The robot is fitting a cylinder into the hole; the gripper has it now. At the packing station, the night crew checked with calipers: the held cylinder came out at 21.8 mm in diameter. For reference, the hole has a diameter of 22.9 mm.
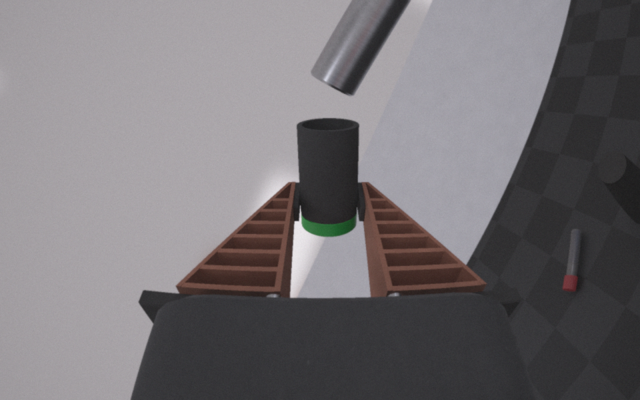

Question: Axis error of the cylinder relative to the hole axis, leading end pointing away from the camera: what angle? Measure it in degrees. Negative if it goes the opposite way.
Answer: -1
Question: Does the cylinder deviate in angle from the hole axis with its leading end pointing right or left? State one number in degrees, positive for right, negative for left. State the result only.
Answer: -30
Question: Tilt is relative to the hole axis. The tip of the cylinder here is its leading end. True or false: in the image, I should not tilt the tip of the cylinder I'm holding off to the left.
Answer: True
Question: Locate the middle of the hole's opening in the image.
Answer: [327, 124]
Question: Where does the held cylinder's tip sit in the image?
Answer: [331, 85]
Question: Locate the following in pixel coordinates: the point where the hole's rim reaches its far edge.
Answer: [327, 118]
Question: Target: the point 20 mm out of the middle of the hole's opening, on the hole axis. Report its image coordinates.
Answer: [327, 78]
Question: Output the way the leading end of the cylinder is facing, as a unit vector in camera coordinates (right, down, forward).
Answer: [-0.48, 0.79, 0.38]
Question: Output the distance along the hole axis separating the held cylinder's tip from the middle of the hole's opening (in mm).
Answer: 16.6
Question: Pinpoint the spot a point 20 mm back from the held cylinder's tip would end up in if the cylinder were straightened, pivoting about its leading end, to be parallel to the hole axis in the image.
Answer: [330, 40]
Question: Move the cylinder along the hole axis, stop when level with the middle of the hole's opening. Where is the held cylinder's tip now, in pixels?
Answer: [331, 121]
